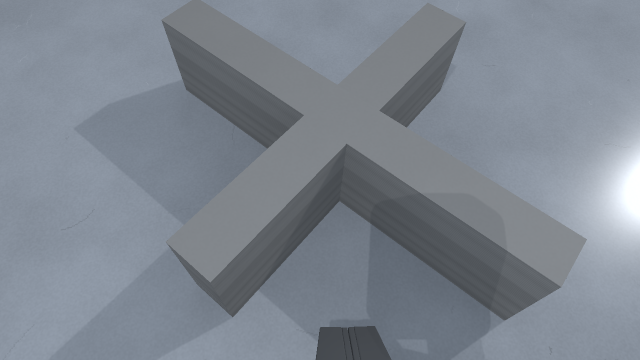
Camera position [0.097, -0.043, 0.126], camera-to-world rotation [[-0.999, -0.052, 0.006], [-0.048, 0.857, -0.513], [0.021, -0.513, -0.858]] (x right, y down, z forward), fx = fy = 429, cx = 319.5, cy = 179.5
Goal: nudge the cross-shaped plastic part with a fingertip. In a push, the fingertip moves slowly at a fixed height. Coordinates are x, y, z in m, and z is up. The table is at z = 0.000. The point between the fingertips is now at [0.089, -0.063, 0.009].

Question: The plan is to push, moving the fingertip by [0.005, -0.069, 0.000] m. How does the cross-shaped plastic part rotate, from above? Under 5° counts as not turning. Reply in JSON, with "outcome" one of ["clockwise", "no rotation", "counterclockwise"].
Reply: {"outcome": "no rotation"}
